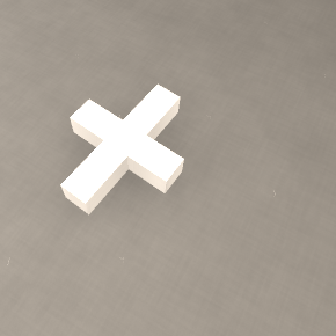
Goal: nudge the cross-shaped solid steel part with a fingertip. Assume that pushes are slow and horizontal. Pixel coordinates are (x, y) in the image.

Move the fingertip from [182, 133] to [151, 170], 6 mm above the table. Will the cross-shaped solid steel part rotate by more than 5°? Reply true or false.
true
